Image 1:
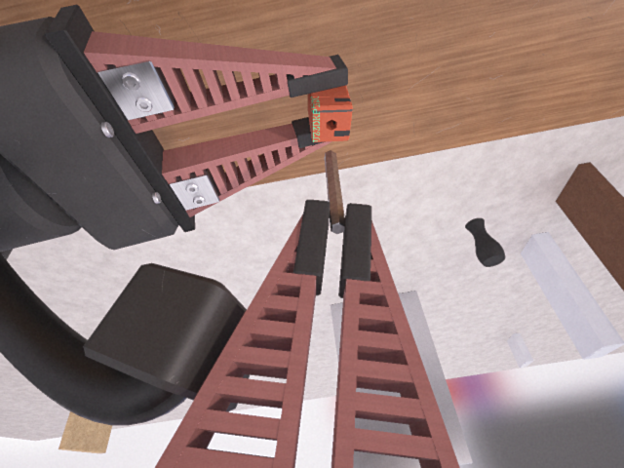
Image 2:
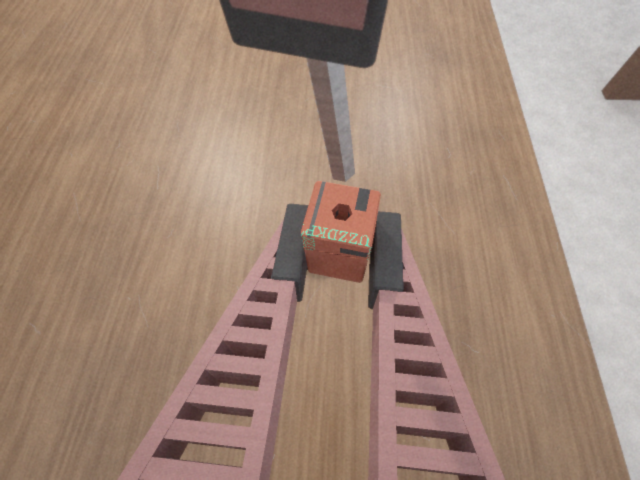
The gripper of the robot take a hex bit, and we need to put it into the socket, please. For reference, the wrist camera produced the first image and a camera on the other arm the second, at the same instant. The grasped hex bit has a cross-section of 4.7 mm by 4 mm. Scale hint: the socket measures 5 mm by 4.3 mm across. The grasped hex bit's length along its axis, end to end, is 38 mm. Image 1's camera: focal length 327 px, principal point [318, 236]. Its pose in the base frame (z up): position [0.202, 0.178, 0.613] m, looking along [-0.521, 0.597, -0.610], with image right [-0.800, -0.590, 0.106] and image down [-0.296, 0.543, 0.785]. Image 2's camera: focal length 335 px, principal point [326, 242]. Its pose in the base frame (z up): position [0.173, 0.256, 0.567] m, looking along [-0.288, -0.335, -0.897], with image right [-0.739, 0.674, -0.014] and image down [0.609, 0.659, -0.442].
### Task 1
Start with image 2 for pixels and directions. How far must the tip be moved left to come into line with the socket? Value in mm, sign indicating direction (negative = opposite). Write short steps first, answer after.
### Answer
Tip at [342, 172], socket at [342, 212]
Gap along the axis ≈ 18.3 mm
Pushed straight in, it lands at [340, 222]
Its miss has a component of 1.0 px left
Scale that way ≈ 4.39 px/mm
Offset = 1.0 / 4.39 = 0.2 mm
Final answer: -0.2
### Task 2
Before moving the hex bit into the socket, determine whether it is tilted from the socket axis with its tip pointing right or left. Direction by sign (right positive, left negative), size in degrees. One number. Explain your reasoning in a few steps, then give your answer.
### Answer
Tip at [342, 172]
20 mm back along its center line: [327, 77]
If it were straight, that would be at [347, 71]
The difference has a component of 19.5 px left
At about 8.12 px/mm, that's 19.5 / 8.12 = 2.4 mm
Its tail end leans asin(2.4 / 20) = 7° that way, so its tip points right
Final answer: 7
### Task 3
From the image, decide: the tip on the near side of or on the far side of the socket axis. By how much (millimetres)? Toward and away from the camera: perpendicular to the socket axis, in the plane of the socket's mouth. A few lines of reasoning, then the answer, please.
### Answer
Image 2: tip at [342, 172], socket at [342, 212]
Image 1: tip at [330, 155], socket at [331, 125]
Let g be the gap along the axis, d the offset away from image 2's camera, and s the offset to the right in image 2
s ≈ -0.2 mm
In image 2 it looks 7.0 mm out along the axis: 0.51 g + 0.86 d = 7.0
In image 1 it looks -2.8 mm across the axis (right is positive): 1.0 d - 0.08 s = -2.8
Solving: g = 18.5 mm, d = -2.8 mm
Final answer: near side, 2.8 mm
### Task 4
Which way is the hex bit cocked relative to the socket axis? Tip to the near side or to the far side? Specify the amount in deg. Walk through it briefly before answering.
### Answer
Tip at [342, 172]
20 mm back along its center line: [327, 77]
If it were straight, that would be at [347, 71]
The difference has a component of 5.2 px to the near side
At about 5.55 px/mm, that's 5.2 / 5.55 = 0.9 mm
Its tail end leans asin(0.9 / 20) = 3° that way, so its tip points to the far side
Final answer: far side, 3 deg
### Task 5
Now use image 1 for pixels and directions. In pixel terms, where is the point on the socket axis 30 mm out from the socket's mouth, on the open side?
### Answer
[342, 176]
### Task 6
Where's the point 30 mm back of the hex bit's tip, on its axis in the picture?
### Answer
[336, 210]
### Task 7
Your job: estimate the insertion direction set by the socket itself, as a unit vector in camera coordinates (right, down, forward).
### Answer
[-0.10, -0.79, 0.61]
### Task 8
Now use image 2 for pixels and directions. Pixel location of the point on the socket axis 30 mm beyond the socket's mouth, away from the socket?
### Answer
[347, 108]
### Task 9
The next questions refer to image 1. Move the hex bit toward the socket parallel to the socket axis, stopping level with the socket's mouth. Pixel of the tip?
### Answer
[324, 125]
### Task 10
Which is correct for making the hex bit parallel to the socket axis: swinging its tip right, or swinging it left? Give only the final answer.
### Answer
left
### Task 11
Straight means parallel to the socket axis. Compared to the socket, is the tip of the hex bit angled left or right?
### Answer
Right.
